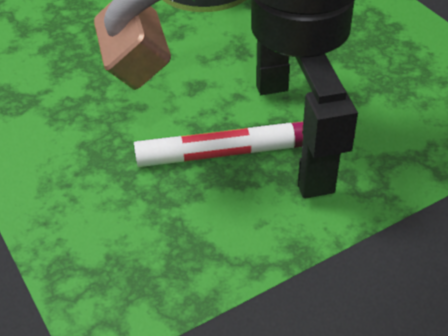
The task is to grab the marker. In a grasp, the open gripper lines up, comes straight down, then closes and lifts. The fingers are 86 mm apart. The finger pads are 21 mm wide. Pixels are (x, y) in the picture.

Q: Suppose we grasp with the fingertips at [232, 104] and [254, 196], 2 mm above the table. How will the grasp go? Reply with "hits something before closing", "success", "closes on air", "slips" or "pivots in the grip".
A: success
